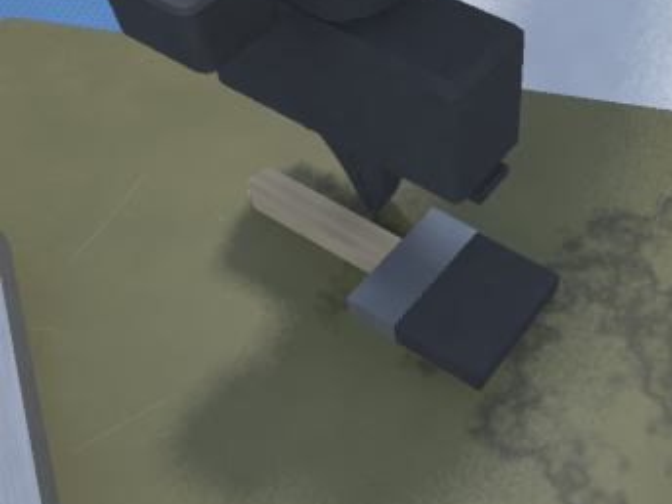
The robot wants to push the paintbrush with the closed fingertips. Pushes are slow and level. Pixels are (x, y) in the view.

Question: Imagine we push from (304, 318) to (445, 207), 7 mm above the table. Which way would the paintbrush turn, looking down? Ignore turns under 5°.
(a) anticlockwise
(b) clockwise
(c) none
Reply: b
